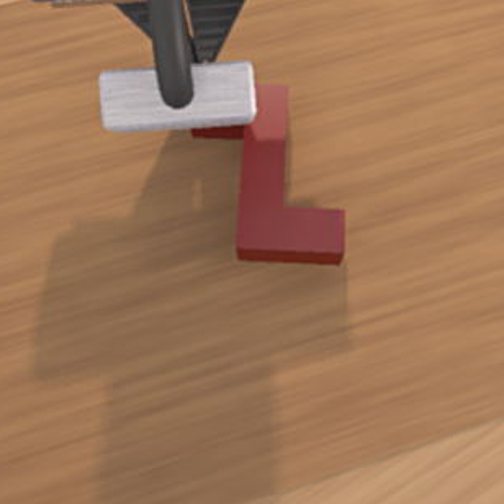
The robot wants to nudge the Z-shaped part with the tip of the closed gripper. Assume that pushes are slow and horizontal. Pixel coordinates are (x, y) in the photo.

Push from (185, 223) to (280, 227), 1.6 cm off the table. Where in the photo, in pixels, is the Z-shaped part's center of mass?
(263, 171)

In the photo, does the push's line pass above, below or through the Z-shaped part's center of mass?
Below it

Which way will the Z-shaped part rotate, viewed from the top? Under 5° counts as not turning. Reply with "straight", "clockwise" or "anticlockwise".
anticlockwise
